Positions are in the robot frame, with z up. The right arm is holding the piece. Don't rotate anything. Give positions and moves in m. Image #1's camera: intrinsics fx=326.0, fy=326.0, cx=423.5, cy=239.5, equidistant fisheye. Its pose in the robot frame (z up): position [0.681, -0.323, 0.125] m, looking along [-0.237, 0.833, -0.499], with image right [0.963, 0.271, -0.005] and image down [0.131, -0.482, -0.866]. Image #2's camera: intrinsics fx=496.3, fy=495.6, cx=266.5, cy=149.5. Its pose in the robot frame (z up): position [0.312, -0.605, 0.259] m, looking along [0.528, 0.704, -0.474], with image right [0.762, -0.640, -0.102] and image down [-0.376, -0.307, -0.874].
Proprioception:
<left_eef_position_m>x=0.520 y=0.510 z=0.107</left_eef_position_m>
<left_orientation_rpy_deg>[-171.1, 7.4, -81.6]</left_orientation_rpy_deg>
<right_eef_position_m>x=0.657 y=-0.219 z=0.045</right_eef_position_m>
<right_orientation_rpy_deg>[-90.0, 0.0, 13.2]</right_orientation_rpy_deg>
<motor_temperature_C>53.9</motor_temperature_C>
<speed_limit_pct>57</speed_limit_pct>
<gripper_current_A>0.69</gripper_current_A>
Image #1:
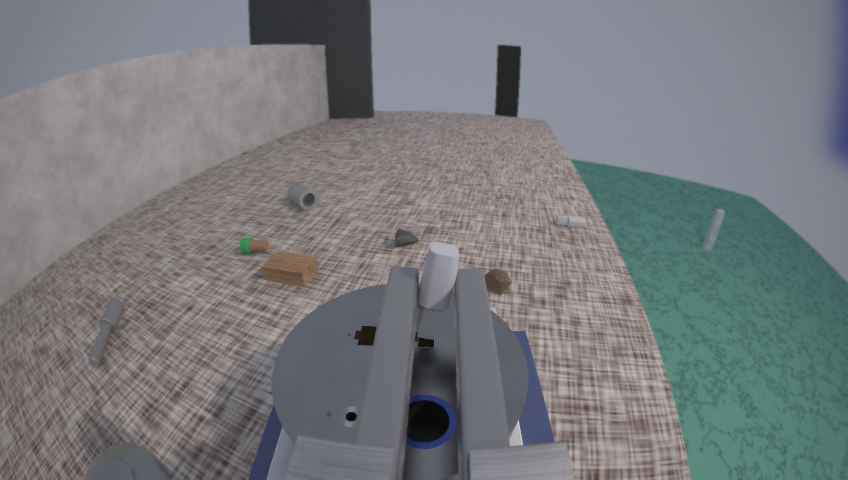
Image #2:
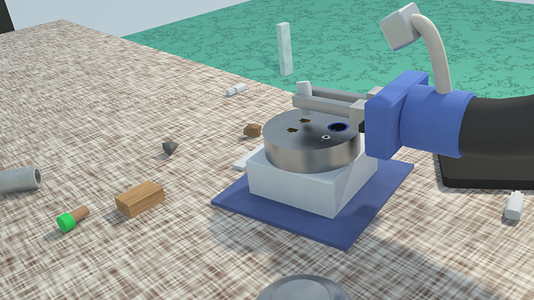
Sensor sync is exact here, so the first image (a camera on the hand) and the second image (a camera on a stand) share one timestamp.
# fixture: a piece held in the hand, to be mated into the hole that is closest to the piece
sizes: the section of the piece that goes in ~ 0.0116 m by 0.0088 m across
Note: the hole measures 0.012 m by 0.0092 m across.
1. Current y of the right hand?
-0.219 m

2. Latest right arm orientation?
[-90.0, 0.0, 13.2]

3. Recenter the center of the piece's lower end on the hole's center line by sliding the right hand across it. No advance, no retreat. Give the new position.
x=0.656 y=-0.216 z=0.045
